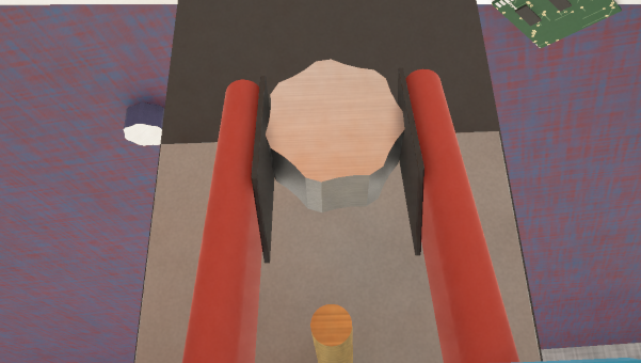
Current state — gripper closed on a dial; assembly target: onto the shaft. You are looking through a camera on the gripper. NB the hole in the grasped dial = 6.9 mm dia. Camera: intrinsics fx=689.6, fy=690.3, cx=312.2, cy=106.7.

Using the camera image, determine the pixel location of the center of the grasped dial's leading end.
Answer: x=334, y=153
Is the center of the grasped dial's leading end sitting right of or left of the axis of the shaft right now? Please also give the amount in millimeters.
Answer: right, 3 mm
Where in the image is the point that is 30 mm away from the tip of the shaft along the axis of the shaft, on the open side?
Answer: x=323, y=258
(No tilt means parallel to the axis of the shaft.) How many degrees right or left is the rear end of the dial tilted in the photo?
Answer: 2° right.
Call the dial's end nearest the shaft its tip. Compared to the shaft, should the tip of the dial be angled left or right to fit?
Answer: Right.
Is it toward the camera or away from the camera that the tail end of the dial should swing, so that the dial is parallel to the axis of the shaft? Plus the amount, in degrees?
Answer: away, 2°
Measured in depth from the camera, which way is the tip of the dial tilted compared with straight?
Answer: Away from the camera
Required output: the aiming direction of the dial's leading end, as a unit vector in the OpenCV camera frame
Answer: [0.02, 0.51, 0.86]
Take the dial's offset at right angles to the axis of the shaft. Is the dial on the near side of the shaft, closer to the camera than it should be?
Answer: No
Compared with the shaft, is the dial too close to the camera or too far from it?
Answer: Too far
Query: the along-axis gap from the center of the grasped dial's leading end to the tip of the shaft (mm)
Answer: 2 mm
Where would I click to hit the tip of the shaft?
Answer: x=331, y=324
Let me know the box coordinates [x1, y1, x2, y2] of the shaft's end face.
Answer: [310, 304, 352, 346]
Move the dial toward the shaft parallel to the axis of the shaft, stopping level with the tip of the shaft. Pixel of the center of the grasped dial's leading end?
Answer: x=334, y=157
